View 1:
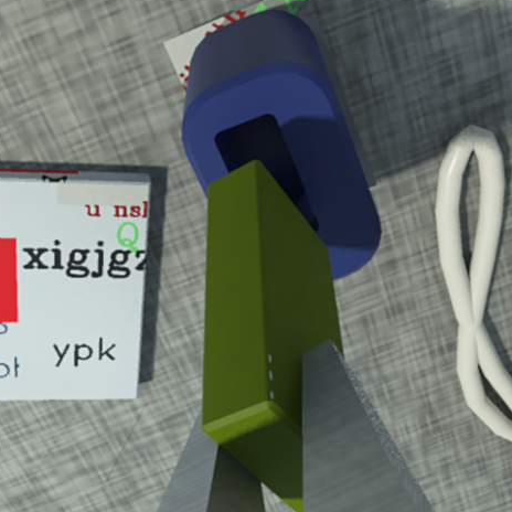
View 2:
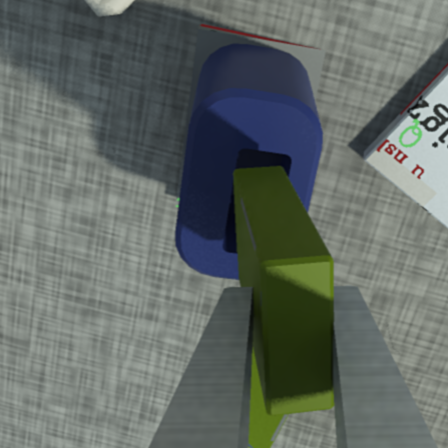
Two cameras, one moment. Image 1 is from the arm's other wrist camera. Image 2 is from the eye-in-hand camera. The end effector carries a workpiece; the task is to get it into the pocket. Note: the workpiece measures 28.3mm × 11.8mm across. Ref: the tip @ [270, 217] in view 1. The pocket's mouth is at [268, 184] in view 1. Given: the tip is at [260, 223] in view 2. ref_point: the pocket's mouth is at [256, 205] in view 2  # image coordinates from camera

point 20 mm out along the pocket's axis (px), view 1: [273, 231]
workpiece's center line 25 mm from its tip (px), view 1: [276, 308]
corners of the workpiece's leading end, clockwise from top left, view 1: [211, 184], [256, 160], [324, 248], [282, 268]
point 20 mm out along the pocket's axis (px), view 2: [257, 245]
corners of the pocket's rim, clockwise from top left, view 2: [238, 147], [293, 155], [272, 258], [221, 251]
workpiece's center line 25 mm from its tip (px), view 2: [274, 264]
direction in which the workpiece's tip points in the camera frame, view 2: [-0.17, -0.29, 0.94]
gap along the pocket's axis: 12 mm
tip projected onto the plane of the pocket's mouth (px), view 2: [259, 200]
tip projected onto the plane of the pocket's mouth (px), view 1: [267, 190]
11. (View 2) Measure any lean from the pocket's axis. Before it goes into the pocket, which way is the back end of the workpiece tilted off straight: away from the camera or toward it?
The back end is tilted 9° toward the camera.
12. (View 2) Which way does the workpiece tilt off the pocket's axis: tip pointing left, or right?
left
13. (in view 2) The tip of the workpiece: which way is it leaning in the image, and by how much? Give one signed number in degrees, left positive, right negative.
6°
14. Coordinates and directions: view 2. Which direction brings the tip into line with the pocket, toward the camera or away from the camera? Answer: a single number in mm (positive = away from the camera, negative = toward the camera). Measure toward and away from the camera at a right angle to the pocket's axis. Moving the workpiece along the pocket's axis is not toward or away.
1
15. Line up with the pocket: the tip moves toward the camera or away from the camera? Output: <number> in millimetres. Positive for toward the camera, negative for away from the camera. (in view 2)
-1
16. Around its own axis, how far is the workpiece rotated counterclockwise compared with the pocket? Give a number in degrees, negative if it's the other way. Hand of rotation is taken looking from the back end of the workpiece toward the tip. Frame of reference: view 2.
11
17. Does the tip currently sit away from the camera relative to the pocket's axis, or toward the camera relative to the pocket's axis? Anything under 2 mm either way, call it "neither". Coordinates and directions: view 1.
neither
